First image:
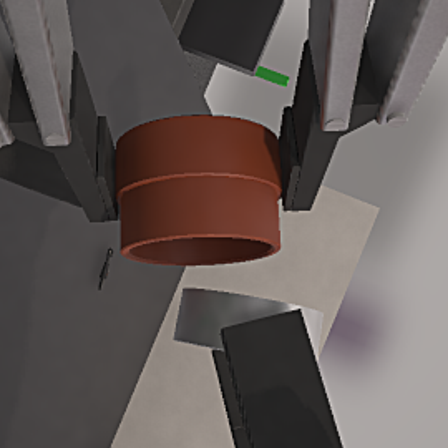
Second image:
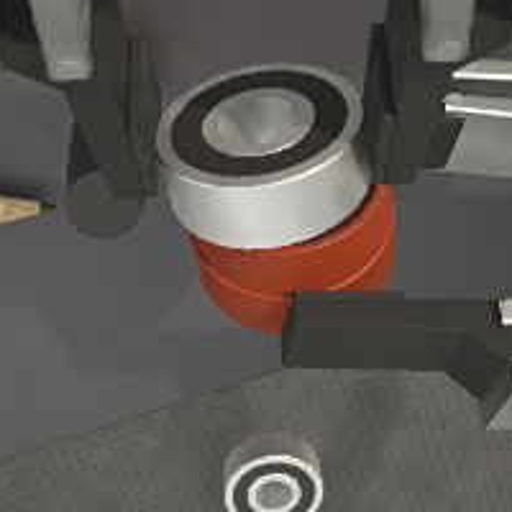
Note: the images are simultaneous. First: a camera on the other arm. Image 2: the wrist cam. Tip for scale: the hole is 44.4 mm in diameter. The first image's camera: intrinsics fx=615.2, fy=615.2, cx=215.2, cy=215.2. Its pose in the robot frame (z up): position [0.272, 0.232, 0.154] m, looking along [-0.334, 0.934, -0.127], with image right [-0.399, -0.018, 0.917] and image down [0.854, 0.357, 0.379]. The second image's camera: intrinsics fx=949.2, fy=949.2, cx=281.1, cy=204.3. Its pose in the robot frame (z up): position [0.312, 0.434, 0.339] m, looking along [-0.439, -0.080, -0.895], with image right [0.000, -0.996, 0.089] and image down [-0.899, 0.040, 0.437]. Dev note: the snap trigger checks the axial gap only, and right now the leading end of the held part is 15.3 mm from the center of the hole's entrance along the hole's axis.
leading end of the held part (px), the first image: (252, 301)
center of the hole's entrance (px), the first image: (200, 252)
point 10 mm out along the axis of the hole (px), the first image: (201, 284)
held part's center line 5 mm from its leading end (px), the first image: (249, 317)
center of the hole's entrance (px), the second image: (284, 168)
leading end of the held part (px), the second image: (270, 179)
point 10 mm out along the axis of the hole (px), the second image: (281, 140)
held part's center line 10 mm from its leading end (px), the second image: (262, 142)
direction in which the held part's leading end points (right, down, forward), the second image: [0.15, 0.76, 0.64]
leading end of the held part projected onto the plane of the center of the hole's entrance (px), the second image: (276, 221)
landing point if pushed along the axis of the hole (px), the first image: (250, 253)
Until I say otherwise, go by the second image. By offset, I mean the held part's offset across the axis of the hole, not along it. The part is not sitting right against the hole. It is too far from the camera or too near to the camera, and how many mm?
Too near to the camera, by 15.5 mm.
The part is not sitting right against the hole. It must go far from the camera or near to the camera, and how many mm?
Far from the camera, by 15.5 mm.
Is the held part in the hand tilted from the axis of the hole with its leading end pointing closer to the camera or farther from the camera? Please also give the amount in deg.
12.3° closer
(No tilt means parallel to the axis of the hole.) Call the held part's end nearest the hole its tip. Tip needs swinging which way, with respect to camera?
Away from the camera.
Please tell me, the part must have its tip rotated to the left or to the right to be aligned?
To the left.
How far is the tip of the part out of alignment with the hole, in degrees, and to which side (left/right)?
2.9 degrees, right
